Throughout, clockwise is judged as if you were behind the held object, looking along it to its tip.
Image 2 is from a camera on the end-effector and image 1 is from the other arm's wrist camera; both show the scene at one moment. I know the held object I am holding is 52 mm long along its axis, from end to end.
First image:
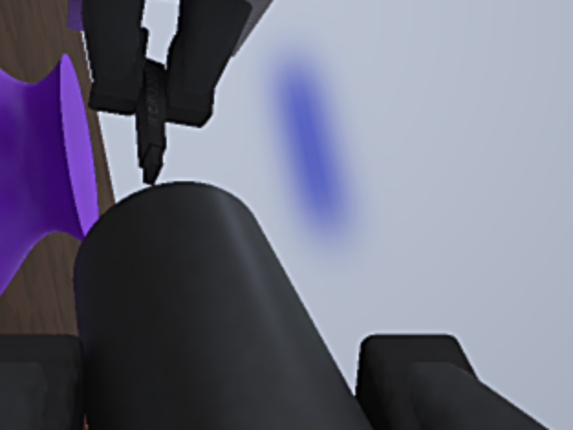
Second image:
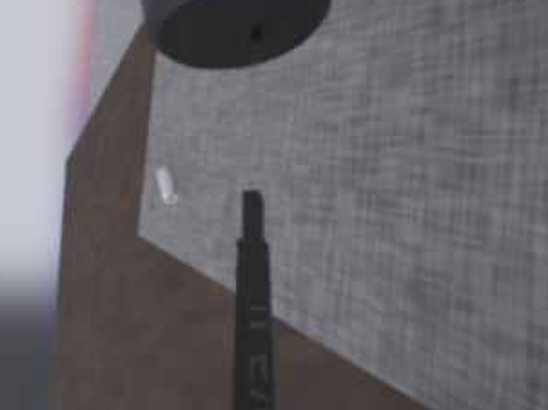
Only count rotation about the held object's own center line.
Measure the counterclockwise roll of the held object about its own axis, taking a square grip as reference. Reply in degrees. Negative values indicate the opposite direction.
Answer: +12
